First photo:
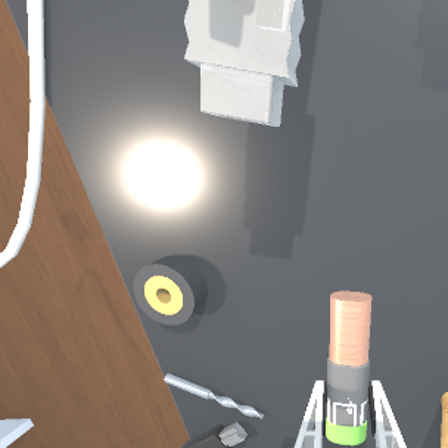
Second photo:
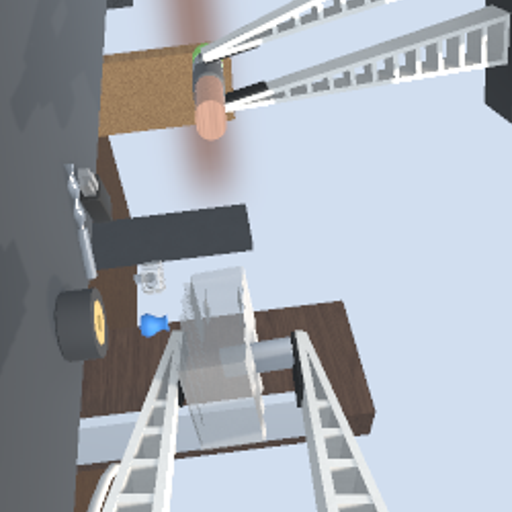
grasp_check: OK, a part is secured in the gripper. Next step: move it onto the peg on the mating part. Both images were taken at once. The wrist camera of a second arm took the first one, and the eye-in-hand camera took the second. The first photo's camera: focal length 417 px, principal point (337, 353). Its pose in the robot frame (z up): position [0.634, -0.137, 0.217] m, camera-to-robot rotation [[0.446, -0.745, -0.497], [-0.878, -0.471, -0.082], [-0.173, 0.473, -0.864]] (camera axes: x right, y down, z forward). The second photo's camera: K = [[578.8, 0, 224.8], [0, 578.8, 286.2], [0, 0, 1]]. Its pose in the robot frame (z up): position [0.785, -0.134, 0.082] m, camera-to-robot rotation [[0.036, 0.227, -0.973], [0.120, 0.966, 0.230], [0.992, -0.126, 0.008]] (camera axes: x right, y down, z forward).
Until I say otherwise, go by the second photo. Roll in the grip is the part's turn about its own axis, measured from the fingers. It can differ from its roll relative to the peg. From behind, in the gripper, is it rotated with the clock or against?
against
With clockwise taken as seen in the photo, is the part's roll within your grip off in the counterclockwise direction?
Yes
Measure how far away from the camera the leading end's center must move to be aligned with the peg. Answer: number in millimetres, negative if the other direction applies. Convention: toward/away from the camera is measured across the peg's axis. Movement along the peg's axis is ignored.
-35
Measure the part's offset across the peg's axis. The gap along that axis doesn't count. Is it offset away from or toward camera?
Away
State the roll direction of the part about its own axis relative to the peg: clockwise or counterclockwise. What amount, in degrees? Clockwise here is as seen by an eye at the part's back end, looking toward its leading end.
7 degrees counterclockwise
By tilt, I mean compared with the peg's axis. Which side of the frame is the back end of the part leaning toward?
Left
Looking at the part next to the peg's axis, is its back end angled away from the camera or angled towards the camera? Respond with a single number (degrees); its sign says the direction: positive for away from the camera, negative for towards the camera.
-8
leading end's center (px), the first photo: (242, 119)
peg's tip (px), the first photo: (351, 296)
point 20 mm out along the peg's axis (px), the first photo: (353, 236)
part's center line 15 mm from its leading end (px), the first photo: (245, 59)
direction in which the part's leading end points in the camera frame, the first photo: [-0.16, 0.89, 0.43]
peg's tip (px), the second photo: (211, 120)
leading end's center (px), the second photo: (223, 297)
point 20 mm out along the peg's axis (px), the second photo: (212, 147)
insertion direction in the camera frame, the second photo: [-0.04, -0.63, 0.77]
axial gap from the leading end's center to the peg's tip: 52 mm
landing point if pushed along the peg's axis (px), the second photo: (217, 208)
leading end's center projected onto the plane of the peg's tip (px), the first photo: (254, 287)
